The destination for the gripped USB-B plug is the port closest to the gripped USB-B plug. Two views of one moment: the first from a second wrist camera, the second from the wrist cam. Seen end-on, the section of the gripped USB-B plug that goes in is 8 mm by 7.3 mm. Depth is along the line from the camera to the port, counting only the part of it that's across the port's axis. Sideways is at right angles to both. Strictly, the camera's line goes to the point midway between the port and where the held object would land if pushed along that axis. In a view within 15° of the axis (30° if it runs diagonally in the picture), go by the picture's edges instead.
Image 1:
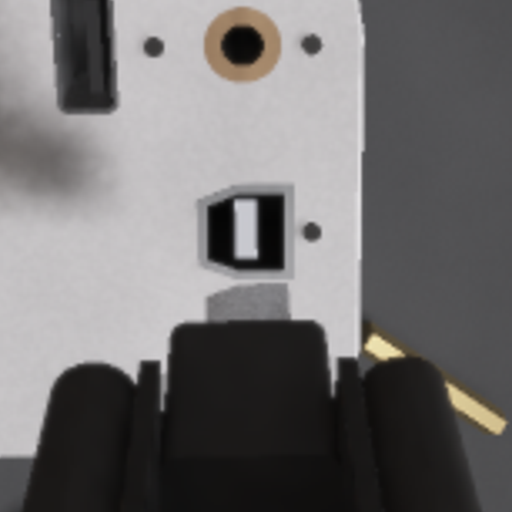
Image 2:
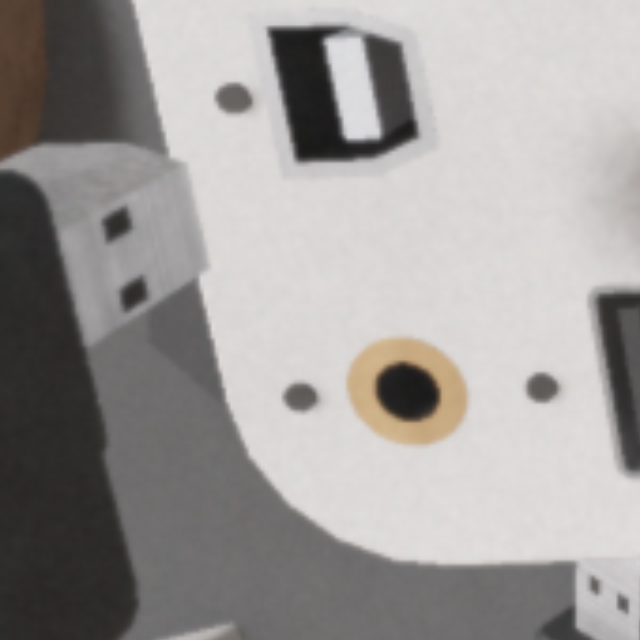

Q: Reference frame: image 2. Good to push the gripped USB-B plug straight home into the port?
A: Yes. It's lined up and straight, so slide it straight in.
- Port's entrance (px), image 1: (246, 232)
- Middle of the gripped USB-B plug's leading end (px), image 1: (247, 322)
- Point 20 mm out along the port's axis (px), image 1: (247, 324)
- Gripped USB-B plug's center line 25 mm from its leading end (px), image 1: (250, 486)
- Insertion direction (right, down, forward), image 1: [-0.02, -0.37, 0.93]
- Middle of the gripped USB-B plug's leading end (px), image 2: (130, 216)
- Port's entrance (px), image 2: (346, 93)
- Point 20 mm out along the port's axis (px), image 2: (124, 219)
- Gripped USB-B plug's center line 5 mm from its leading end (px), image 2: (59, 256)
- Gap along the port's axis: 19.6 mm
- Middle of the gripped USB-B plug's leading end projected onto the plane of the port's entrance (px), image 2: (346, 93)
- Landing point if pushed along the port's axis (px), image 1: (246, 232)
